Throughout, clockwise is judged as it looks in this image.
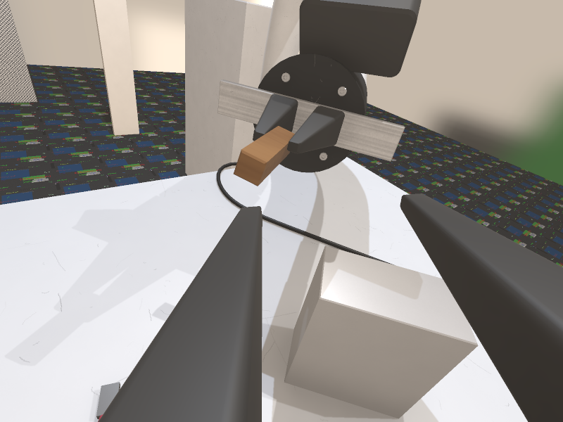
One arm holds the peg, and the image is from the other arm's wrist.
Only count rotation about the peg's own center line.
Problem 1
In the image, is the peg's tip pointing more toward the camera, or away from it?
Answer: Toward
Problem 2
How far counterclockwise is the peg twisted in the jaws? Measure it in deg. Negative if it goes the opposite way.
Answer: -10
